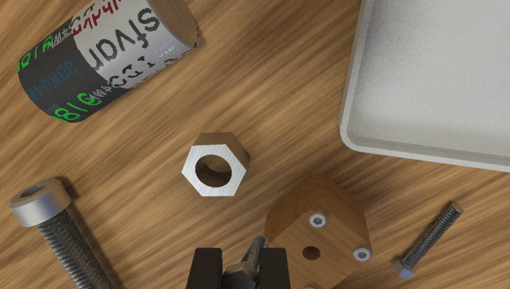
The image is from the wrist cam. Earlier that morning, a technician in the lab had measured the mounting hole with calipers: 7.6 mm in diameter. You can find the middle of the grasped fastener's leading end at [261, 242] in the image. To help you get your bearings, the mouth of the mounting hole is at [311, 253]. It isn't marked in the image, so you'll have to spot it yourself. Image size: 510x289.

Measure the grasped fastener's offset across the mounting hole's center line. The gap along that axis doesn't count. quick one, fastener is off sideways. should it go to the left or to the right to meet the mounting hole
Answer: to the right
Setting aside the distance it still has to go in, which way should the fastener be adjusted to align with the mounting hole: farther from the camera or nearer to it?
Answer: Farther
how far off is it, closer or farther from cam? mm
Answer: closer, 15.2 mm
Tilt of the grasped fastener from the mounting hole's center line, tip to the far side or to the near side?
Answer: Far side
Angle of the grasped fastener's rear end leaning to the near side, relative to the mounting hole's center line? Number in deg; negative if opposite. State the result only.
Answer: 25.0
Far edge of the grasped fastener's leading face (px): [260, 250]
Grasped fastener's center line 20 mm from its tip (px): [252, 259]
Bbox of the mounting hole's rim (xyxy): [302, 246, 320, 260]
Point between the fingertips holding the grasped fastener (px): [241, 278]
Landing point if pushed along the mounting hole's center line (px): [265, 218]
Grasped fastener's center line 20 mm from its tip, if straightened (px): [253, 283]
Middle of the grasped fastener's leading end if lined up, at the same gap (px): [311, 280]
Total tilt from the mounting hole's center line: 25.1°
